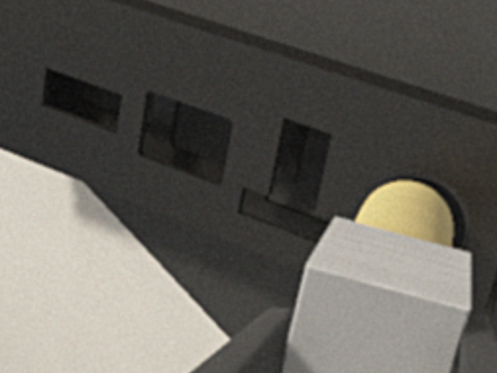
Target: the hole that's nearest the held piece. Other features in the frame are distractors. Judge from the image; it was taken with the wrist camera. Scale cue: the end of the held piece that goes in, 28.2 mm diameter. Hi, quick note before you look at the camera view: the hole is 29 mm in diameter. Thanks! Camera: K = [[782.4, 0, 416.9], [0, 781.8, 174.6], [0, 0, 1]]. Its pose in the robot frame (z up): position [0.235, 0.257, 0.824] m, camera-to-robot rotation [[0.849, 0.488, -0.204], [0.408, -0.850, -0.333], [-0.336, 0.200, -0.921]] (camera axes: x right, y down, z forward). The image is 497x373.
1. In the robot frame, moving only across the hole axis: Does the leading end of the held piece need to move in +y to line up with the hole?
No
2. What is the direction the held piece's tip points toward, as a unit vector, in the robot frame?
[-0.25, -0.11, -0.96]
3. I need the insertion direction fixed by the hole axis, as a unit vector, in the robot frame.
[0.00, 0.00, -1.00]
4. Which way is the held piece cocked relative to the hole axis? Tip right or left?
Left
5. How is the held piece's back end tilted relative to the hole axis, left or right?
Right
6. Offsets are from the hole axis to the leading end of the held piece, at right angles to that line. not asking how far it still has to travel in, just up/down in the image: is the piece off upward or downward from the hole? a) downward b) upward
b
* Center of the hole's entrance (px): (419, 224)
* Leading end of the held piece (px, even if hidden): (405, 225)
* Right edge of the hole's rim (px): (464, 229)
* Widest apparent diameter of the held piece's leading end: 80 px
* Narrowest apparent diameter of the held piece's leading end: 76 px
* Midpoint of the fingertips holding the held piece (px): (378, 326)
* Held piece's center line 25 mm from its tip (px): (398, 251)
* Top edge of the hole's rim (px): (419, 179)
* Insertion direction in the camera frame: [0.34, -0.20, 0.92]
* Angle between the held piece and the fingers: 0°
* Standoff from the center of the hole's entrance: 9.0 mm
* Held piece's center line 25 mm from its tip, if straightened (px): (373, 249)
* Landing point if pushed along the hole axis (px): (416, 218)
